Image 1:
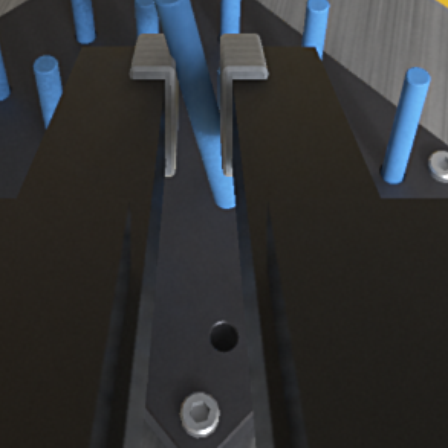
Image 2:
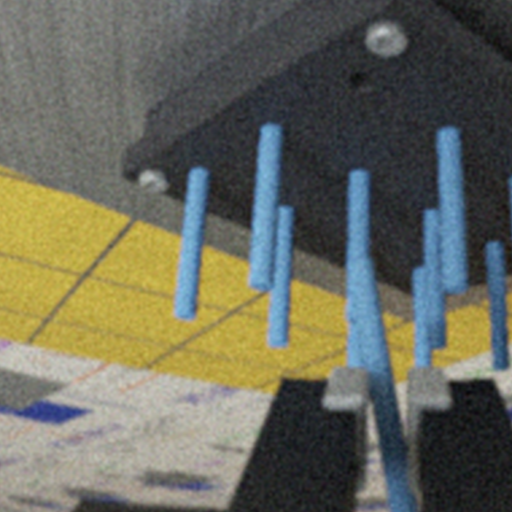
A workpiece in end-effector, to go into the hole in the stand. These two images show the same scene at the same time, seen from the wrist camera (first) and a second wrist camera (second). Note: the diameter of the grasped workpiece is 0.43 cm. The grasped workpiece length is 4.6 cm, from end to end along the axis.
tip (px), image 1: [228, 196]
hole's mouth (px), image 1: [223, 336]
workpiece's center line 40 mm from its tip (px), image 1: [179, 27]
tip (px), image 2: [359, 261]
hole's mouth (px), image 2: [362, 81]
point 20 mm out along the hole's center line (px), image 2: [360, 186]
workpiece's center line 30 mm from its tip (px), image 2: [392, 446]
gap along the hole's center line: 28.7 mm
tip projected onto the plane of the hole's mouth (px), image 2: [362, 112]
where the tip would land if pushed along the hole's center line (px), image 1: [224, 282]
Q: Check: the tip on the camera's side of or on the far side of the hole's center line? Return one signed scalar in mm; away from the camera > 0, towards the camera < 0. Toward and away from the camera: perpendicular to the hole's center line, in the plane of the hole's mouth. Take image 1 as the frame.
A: 9.2
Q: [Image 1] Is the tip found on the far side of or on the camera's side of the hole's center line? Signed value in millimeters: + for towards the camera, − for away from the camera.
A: -9.2
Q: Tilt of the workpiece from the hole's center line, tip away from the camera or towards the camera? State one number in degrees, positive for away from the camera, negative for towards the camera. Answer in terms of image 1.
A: -0.2
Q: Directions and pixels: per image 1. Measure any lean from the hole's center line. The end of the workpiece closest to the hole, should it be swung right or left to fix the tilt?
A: It should be swung left.
